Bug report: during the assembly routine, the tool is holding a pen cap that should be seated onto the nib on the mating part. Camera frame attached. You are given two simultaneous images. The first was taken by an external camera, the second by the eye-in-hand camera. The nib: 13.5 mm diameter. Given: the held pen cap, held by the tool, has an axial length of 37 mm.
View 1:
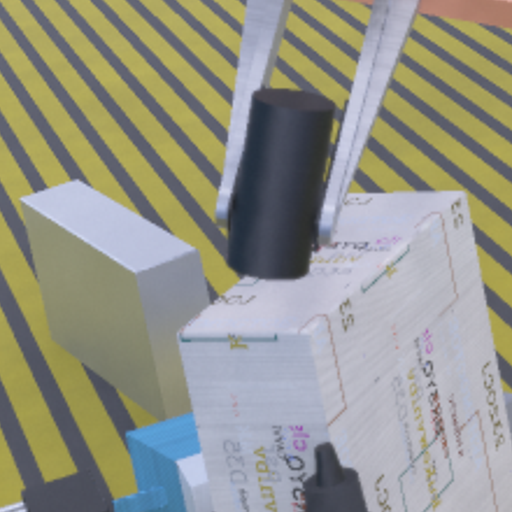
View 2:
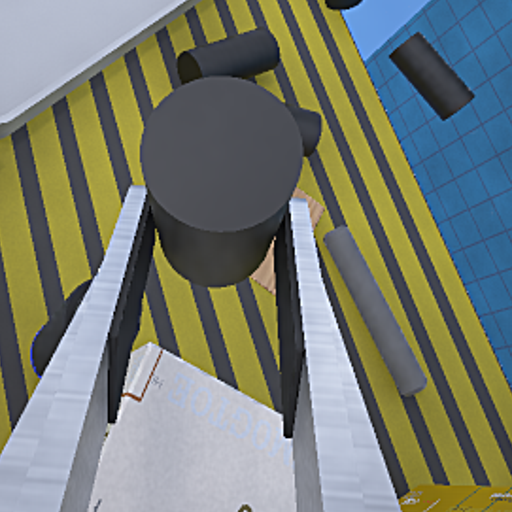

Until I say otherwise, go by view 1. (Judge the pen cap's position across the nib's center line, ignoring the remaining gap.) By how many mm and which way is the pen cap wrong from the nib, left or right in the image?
4.2 mm left
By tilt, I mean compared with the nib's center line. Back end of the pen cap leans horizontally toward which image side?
Right
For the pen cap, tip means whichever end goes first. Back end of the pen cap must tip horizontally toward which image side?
Left
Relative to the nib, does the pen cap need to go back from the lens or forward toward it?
Back from the lens, 1.6 mm.
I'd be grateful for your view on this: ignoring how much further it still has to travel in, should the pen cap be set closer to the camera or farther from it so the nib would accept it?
farther
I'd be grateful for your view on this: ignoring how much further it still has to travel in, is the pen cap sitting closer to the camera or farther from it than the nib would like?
closer
